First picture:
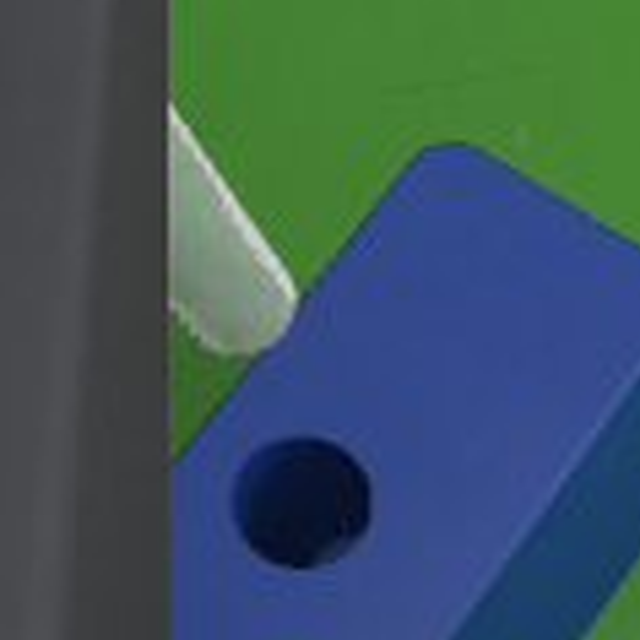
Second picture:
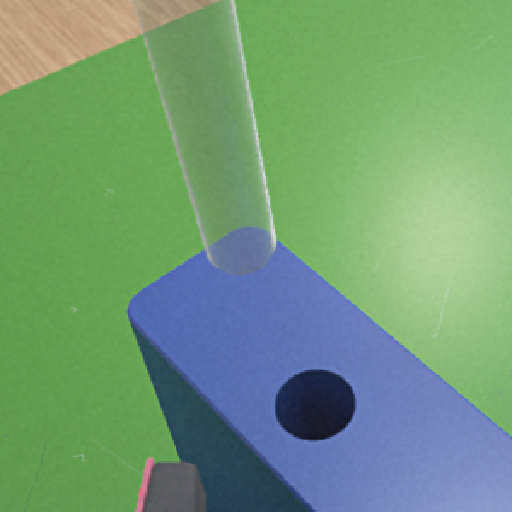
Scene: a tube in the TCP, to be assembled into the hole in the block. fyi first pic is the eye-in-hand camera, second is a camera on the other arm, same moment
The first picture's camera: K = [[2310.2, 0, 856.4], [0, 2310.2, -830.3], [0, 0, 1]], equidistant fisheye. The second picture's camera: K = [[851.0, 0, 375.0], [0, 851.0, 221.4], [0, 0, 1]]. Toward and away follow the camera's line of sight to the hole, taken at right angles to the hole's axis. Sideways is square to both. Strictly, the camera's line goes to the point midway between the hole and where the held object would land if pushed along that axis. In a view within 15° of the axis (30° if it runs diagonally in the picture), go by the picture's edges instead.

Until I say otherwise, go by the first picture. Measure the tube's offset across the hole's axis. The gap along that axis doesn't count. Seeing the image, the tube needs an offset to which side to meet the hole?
The left
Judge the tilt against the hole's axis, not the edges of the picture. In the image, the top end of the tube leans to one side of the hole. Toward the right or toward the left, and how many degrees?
Toward the left, 3°
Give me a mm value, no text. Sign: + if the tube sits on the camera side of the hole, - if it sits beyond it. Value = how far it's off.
-6.4
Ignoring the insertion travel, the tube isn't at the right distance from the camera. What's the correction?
Bring it closer to the camera.
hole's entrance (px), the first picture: (301, 502)
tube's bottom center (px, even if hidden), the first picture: (242, 305)
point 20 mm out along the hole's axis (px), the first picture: (263, 448)
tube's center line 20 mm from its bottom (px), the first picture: (173, 218)
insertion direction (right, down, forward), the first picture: [-0.06, 0.72, 0.69]
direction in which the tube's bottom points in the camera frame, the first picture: [0.02, 0.72, 0.70]
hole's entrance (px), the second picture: (315, 403)
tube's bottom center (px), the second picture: (242, 248)
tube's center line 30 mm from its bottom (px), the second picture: (200, 72)
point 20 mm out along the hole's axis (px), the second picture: (307, 330)
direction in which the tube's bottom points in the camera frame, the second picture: [0.02, 0.62, 0.78]
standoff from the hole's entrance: 35.2 mm
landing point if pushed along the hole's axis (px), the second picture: (267, 392)
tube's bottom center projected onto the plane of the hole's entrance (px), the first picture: (309, 420)
